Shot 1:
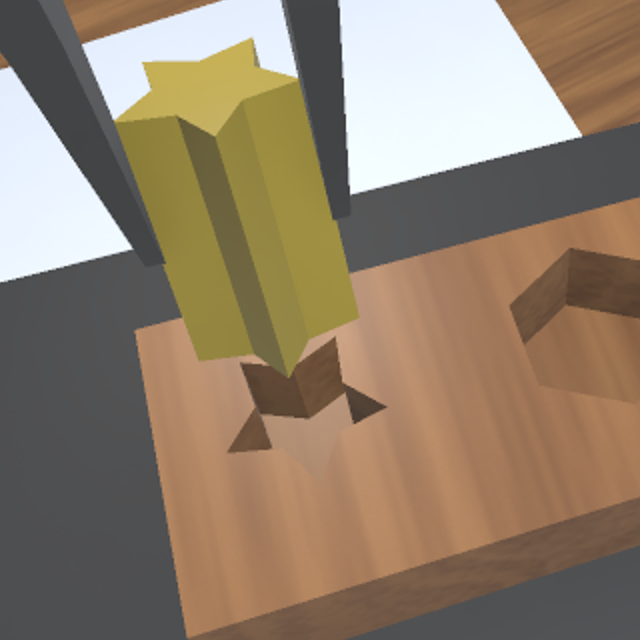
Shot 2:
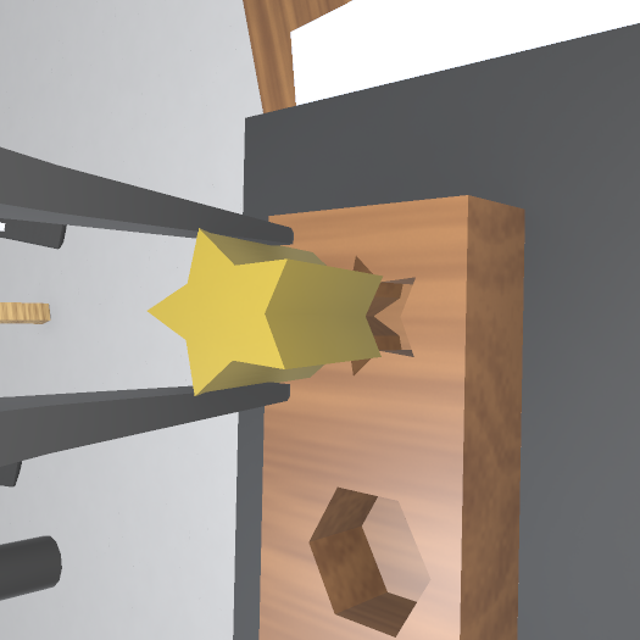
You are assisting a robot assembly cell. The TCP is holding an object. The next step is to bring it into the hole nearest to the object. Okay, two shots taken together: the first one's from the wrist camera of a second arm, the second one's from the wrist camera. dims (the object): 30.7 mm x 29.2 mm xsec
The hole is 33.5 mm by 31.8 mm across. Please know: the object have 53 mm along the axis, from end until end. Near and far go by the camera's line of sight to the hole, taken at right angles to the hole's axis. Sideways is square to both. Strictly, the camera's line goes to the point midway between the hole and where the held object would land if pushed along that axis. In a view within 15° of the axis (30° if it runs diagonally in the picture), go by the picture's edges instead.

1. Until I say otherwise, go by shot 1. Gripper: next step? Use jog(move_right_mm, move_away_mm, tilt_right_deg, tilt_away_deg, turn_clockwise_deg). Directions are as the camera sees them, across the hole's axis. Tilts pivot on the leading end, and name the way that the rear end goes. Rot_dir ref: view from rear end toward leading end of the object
jog(-0.4, -6.2, -1, -18, 0)
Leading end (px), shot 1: [276, 322]
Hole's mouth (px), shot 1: [302, 406]
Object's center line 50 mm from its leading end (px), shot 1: [209, 100]
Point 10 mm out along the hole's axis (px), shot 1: [294, 384]
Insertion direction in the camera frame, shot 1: [-0.01, 0.55, 0.84]
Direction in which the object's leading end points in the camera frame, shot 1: [0.09, 0.77, 0.64]
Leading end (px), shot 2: [330, 315]
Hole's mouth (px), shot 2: [370, 316]
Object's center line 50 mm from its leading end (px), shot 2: [228, 312]
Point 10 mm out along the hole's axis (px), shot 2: [347, 315]
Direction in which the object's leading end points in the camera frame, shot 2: [0.45, 0.02, 0.89]
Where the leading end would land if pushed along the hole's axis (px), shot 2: [389, 316]
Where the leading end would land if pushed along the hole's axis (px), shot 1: [295, 381]
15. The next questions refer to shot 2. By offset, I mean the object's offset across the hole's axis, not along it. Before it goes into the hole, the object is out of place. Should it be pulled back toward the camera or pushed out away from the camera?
Pushed out
